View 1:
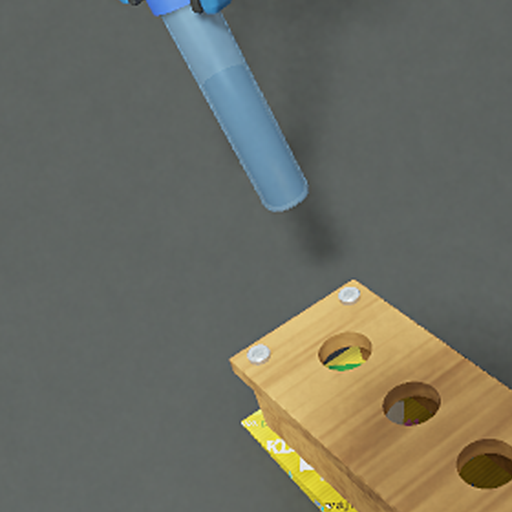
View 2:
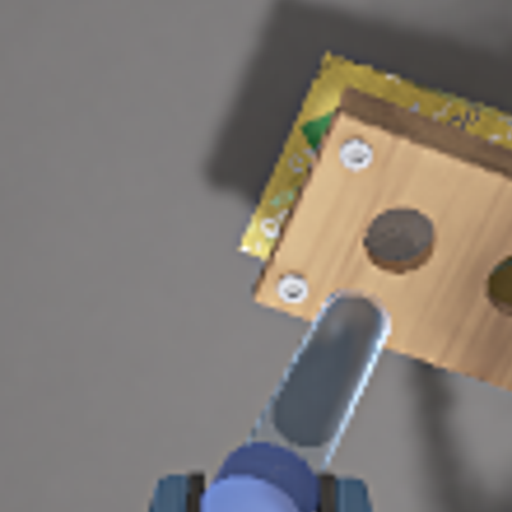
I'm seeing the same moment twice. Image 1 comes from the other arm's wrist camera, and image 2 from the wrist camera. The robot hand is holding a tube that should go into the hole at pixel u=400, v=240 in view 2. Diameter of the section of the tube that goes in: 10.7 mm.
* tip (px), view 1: (288, 199)
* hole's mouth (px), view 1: (345, 350)
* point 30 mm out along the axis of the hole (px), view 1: (321, 254)
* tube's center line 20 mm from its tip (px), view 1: (246, 119)
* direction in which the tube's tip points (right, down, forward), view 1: [0.37, 0.76, 0.53]
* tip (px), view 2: (356, 316)
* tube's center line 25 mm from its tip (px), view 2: (314, 400)
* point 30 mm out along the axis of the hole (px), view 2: (415, 322)
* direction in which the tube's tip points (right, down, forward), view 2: [0.35, -0.29, 0.89]
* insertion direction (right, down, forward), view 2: [0.07, -0.31, 0.95]
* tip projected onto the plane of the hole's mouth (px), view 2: (344, 211)
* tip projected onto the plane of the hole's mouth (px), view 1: (322, 325)
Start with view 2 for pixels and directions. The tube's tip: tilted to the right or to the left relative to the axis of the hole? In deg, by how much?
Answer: 16 deg right
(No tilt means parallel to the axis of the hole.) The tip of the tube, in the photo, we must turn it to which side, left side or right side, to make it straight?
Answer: left
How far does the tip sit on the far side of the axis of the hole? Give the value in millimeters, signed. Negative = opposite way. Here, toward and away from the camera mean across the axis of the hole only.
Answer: -7.4
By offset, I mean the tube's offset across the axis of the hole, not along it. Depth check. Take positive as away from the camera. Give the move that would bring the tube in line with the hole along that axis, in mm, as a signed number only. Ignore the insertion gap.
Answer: +7.4
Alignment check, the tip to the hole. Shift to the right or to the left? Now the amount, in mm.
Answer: 8.9 mm right
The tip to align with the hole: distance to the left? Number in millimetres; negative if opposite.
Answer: -8.9
